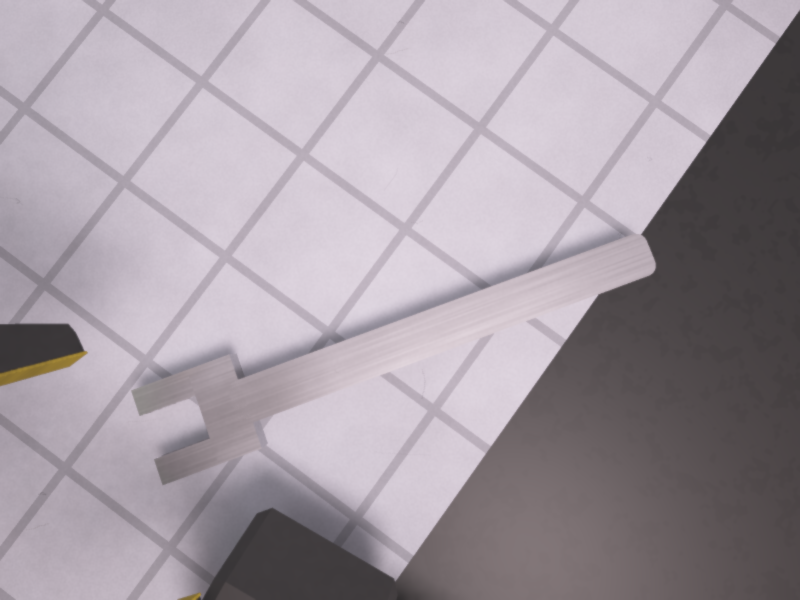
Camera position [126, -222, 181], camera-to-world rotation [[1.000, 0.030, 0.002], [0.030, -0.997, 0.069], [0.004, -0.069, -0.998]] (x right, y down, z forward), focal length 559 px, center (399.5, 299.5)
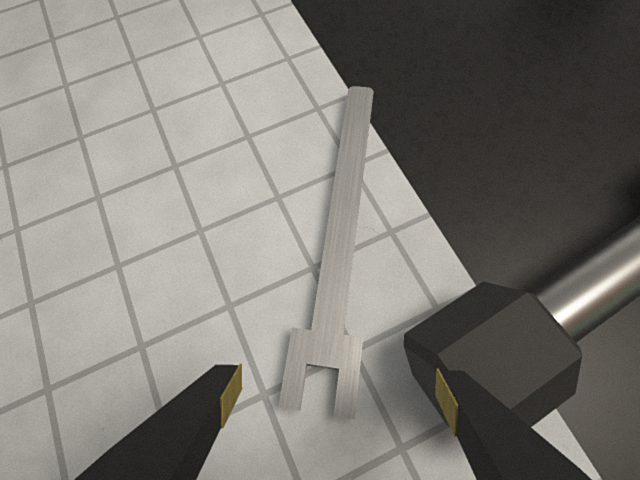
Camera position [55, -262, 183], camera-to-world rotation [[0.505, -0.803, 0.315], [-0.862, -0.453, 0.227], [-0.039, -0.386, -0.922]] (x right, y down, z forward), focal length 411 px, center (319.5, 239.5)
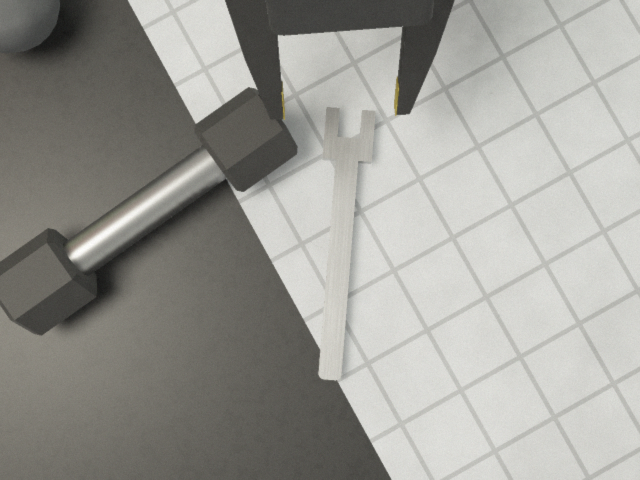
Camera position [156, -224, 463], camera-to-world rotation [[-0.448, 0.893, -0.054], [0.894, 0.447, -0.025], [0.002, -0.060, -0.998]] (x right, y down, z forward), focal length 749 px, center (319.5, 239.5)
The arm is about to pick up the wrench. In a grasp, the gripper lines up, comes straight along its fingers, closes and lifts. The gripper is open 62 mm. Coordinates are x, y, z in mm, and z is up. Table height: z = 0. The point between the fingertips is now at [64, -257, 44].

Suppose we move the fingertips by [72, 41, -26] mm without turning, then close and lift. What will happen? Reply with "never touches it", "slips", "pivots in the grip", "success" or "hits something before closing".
never touches it
